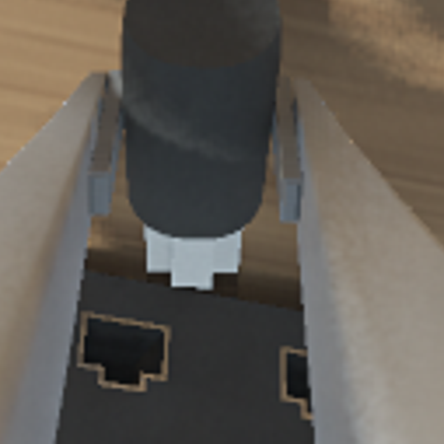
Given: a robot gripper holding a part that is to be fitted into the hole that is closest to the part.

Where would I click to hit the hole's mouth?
(124, 346)
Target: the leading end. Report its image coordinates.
(193, 249)
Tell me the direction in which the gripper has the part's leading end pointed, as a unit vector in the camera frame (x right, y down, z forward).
[-0.04, 0.59, 0.81]
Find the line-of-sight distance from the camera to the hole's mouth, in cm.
17.8 cm
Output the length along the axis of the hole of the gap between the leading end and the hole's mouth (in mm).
28.9 mm
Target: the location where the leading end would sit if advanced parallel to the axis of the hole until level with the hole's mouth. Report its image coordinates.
(126, 332)
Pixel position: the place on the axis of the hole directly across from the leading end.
(191, 264)
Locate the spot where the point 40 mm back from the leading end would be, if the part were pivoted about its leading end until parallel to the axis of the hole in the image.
(325, 84)
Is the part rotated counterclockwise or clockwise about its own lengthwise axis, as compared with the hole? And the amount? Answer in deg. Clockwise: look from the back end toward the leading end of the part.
0.0 degrees
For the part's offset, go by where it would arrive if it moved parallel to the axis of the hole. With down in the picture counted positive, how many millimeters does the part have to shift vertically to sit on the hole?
2.2 mm
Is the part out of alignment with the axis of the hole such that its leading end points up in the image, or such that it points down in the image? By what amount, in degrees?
down, 1.2 degrees
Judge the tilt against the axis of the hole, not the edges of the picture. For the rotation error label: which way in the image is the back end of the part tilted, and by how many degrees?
Left, 18.9°
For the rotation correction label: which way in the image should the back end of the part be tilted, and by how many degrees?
Right, 18.9°
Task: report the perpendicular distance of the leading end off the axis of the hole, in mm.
2.2 mm
